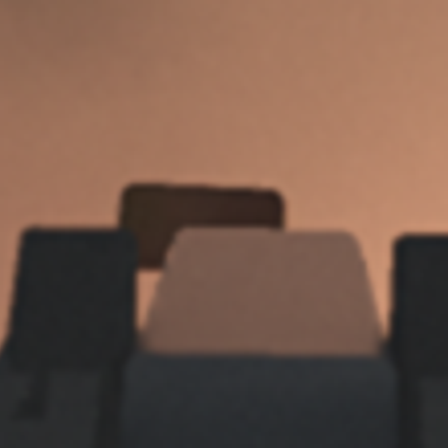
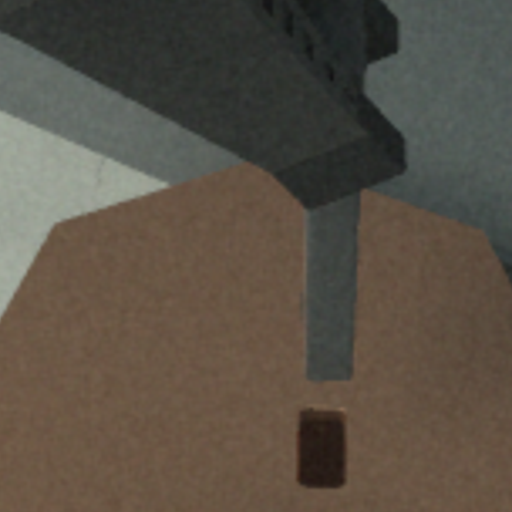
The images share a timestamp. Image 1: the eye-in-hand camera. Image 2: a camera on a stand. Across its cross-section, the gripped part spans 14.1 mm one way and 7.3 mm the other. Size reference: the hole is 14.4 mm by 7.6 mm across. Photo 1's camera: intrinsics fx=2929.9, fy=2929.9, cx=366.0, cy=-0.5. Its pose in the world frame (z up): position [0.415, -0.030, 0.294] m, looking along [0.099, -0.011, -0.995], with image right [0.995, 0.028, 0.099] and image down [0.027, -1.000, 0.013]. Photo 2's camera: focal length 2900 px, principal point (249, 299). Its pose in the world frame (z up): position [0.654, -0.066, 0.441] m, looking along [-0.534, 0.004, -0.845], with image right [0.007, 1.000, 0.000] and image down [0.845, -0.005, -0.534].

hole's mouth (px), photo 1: (201, 229)
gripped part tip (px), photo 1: (266, 277)
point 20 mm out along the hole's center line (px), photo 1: (211, 252)
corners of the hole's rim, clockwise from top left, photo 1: (120, 182), (285, 190), (280, 276), (116, 269)
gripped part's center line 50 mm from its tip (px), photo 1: (262, 372)
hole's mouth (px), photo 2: (322, 446)
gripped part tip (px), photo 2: (327, 342)
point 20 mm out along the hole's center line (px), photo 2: (325, 383)
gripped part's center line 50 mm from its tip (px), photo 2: (334, 125)
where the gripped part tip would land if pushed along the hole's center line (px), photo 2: (321, 465)
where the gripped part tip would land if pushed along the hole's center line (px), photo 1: (238, 231)
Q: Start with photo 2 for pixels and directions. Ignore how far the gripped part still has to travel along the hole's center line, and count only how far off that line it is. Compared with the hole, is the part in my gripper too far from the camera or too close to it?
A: It's too close to the camera.
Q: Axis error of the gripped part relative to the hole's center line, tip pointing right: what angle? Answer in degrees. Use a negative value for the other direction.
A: 0
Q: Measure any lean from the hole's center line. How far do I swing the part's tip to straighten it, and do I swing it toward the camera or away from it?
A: 4°, away from the camera
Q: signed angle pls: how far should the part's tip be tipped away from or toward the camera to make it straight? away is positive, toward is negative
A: +4°
